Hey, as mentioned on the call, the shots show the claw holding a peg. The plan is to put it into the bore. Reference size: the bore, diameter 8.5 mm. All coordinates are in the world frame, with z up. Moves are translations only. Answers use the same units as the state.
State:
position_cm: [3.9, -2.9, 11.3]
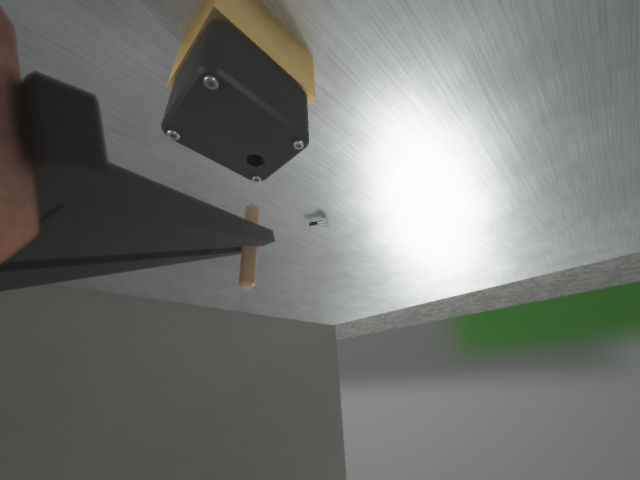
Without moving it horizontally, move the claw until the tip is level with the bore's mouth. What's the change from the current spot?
[0.0, 0.0, -2.7]
